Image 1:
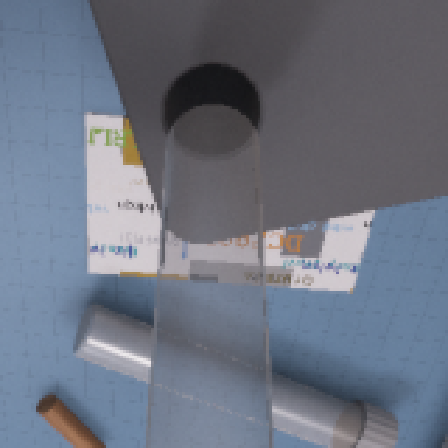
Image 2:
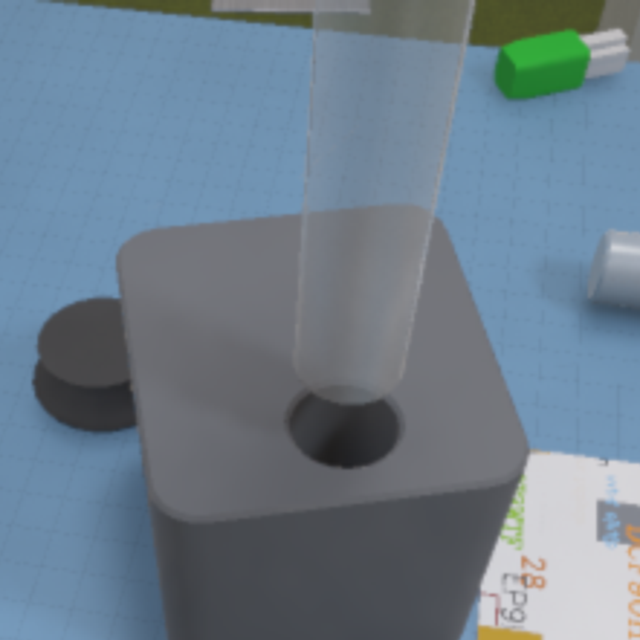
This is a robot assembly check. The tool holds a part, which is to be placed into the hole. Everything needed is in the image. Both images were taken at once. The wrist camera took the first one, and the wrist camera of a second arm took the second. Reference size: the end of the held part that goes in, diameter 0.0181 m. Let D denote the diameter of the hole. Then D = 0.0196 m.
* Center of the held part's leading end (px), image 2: (348, 367)
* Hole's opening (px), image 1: (212, 113)
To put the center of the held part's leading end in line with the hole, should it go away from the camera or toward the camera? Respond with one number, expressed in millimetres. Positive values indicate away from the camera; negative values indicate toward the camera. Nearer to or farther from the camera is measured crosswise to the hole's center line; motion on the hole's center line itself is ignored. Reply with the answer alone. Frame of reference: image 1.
0.6
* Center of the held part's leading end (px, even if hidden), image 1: (213, 146)
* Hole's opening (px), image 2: (344, 422)
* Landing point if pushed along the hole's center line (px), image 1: (212, 111)
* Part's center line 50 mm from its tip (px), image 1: (210, 318)
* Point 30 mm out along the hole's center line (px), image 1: (213, 200)
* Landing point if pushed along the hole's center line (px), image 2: (341, 422)
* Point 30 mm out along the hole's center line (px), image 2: (363, 280)
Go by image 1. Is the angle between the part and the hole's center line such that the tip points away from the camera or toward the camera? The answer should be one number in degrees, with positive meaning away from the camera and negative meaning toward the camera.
0
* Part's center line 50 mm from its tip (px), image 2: (387, 55)
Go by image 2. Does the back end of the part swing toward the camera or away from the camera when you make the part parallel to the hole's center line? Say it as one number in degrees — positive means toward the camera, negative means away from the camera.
-1
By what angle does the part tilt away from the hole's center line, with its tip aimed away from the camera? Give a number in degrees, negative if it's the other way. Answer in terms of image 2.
1
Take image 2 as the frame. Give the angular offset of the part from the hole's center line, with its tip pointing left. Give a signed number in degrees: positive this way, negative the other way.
0
